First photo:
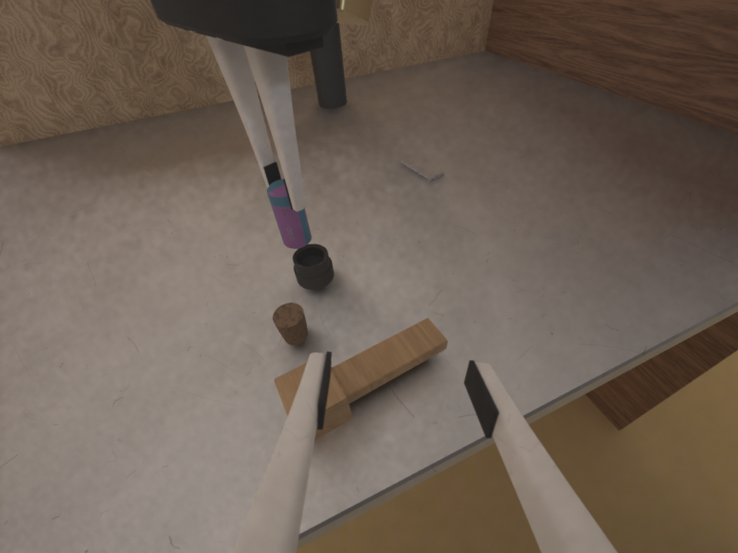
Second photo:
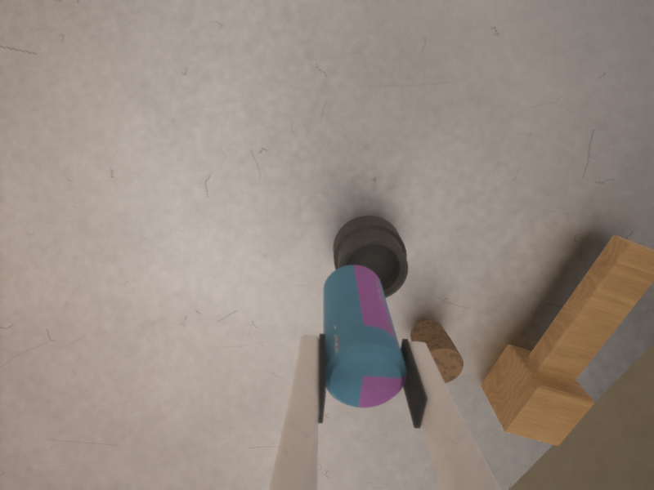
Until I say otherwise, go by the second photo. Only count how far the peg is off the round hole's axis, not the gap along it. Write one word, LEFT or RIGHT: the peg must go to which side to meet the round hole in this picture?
RIGHT
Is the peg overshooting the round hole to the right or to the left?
left
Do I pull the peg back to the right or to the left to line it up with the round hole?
right
